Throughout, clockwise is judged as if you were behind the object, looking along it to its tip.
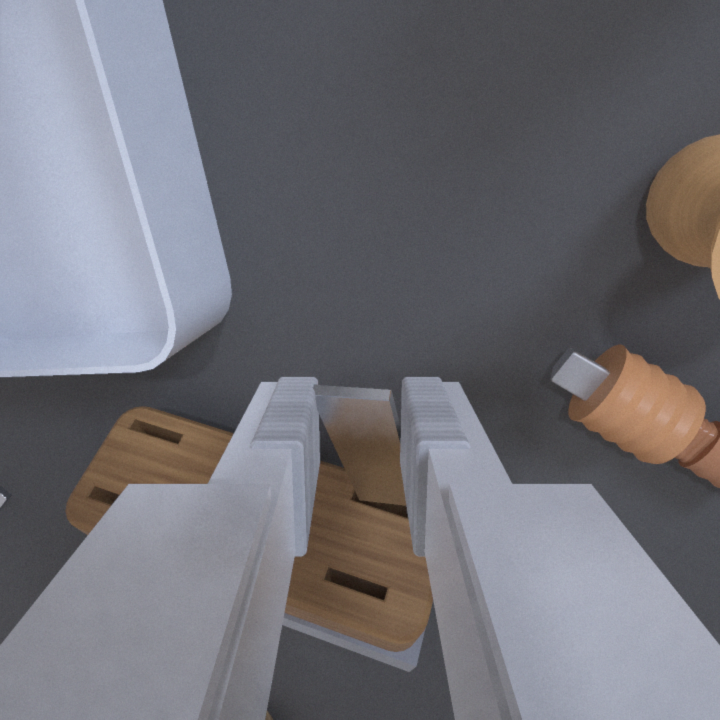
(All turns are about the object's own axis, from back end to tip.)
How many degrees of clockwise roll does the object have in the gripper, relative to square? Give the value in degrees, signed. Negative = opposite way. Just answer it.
11
